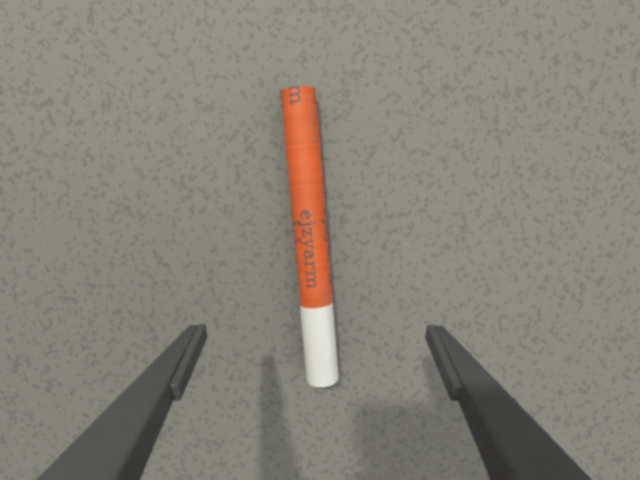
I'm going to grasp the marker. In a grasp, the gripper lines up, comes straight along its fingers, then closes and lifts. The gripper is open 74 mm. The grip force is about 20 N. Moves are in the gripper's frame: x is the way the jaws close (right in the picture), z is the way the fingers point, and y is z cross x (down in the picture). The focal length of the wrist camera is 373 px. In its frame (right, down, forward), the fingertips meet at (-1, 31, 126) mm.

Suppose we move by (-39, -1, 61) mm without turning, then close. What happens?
A finger hits the marker on the way in.

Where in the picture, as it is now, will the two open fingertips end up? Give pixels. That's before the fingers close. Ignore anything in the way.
(161, 251) and (313, 251)

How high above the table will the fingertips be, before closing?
6 mm

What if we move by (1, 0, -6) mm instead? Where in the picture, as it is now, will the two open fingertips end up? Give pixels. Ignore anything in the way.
(204, 342) and (432, 342)
